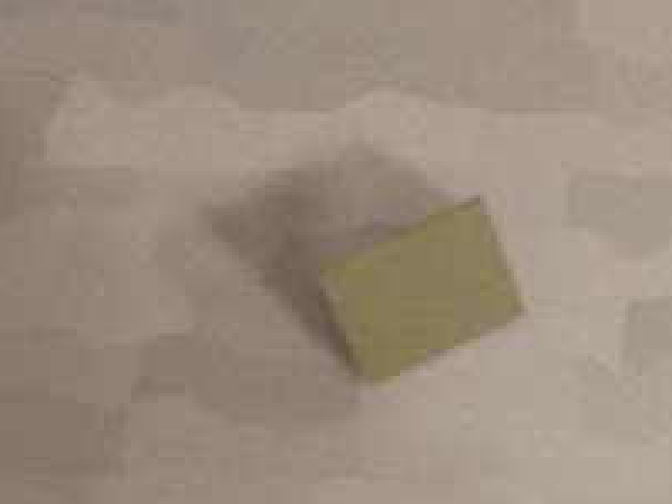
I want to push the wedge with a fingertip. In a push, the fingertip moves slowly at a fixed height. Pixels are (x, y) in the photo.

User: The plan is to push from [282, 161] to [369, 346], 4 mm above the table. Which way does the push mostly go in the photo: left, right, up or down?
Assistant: down

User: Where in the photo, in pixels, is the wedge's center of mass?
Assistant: [417, 281]

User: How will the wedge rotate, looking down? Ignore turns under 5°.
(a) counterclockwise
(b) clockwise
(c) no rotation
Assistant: a
